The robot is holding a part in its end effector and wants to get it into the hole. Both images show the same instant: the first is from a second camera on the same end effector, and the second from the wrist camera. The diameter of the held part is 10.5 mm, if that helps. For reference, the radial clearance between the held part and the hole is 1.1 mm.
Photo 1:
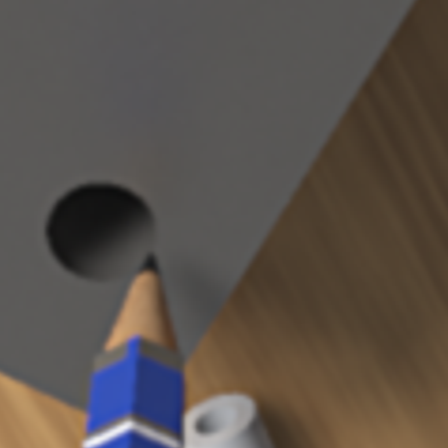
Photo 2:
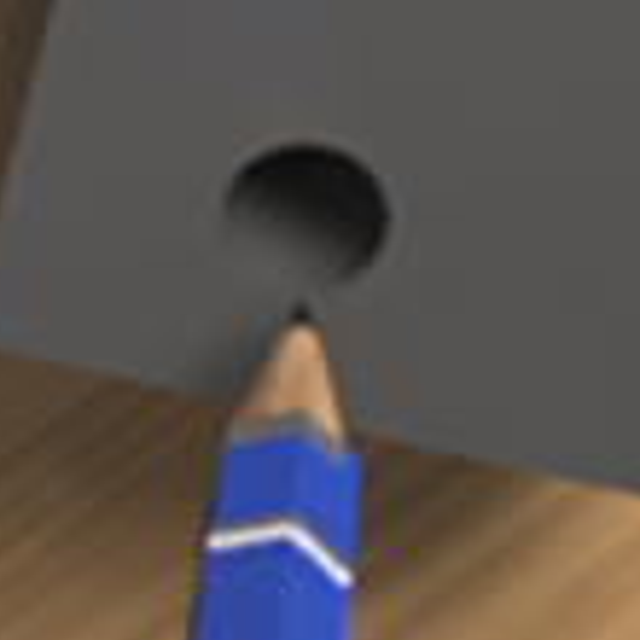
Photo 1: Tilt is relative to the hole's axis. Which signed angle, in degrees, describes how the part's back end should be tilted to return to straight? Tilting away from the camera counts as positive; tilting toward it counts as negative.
-5°

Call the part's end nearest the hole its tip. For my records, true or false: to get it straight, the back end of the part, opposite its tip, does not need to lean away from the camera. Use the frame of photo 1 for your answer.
True

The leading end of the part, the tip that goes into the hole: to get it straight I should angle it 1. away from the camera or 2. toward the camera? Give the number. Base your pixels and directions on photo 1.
1

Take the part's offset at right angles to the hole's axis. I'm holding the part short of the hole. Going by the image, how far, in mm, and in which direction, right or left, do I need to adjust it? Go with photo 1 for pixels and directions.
6 mm, left

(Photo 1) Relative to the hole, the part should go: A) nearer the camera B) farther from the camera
A
